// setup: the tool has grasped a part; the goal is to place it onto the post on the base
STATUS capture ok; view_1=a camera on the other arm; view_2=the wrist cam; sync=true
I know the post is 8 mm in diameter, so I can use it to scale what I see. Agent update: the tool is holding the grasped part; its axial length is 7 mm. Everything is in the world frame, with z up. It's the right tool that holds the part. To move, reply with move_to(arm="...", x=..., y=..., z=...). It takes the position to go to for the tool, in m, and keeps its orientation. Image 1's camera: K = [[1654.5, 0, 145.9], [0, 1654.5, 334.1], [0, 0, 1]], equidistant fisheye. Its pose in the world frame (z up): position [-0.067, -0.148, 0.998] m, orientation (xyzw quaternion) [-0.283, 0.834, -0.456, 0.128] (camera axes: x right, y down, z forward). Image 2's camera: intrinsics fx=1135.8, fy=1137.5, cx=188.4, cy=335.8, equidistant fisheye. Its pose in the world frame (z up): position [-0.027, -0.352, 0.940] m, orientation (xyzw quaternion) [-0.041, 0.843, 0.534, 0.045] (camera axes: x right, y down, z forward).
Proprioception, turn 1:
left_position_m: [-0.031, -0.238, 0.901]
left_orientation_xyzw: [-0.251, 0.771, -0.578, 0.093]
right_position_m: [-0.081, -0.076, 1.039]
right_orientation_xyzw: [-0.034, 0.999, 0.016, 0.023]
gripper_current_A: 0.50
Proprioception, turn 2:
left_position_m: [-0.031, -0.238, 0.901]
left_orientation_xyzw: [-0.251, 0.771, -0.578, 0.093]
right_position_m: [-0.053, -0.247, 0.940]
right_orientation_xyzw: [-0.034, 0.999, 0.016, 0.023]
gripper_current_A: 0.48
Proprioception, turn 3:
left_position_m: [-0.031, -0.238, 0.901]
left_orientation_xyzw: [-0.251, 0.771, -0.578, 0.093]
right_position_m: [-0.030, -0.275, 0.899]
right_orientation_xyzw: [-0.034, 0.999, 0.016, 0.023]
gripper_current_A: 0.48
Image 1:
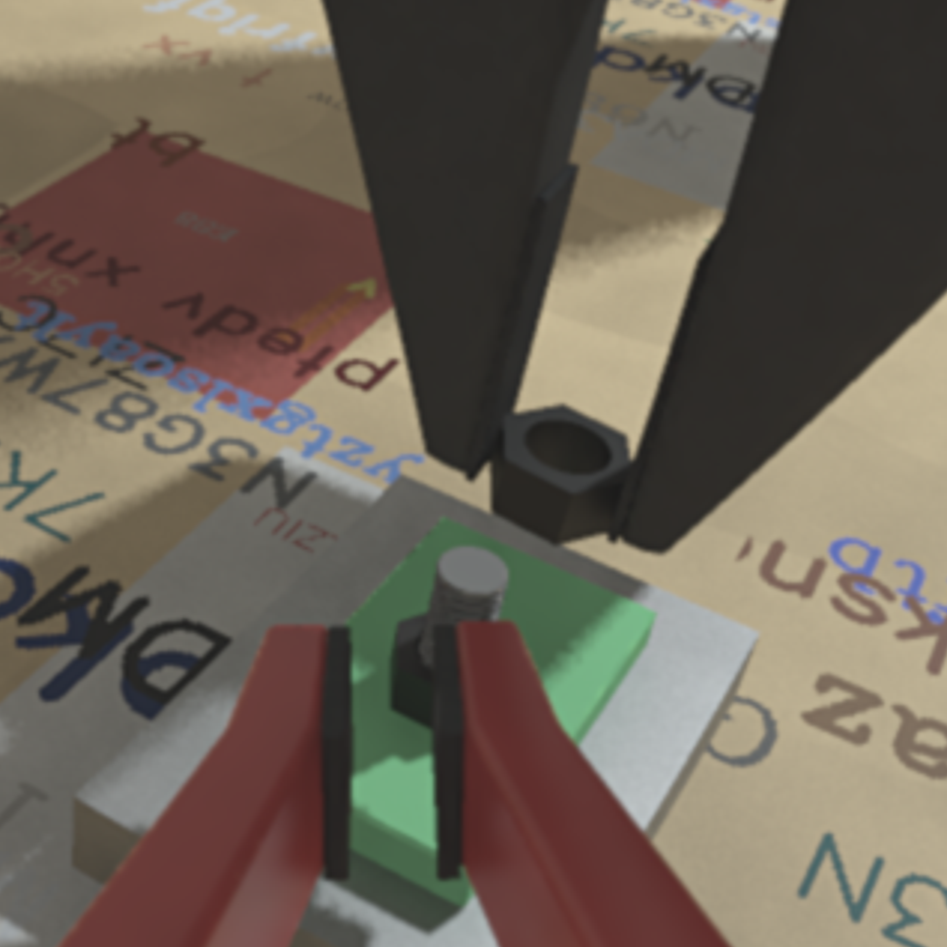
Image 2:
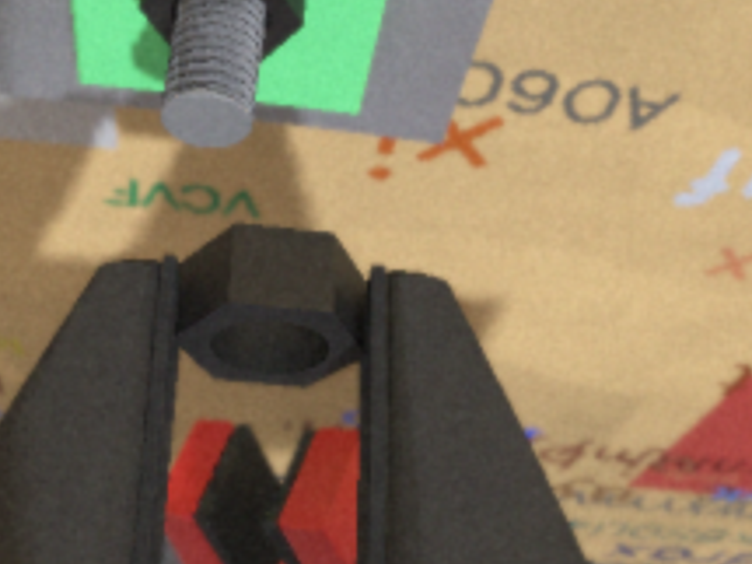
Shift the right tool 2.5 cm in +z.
move_to(arm="right", x=-0.030, y=-0.275, z=0.924)
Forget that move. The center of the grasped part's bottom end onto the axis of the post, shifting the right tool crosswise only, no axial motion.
move_to(arm="right", x=-0.023, y=-0.275, z=0.899)
